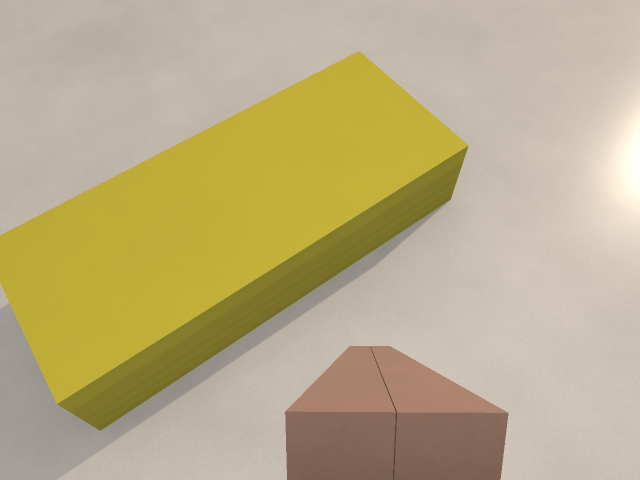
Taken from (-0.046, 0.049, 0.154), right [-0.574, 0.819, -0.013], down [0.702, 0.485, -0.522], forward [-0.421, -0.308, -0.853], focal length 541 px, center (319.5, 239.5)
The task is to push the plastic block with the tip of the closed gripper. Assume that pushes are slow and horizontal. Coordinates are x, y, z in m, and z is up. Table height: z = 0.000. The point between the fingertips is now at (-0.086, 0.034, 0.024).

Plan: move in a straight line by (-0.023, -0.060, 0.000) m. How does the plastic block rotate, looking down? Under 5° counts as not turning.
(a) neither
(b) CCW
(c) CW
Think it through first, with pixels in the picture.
The push goes from (368, 371) to (238, 196).
In the picture, it goes mostly up.
The center of mass is at (244, 219). Projected to the push's height, it's at (240, 201).
The push's line passes through the center of mass.
Pushing up, through the center of mass, slides it with almost no turn.
Answer: a

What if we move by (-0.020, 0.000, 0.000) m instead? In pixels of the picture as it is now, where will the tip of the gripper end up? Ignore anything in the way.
(409, 310)

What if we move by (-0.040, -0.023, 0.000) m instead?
(376, 215)

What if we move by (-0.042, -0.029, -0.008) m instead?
(361, 216)

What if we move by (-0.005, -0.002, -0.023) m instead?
(365, 379)
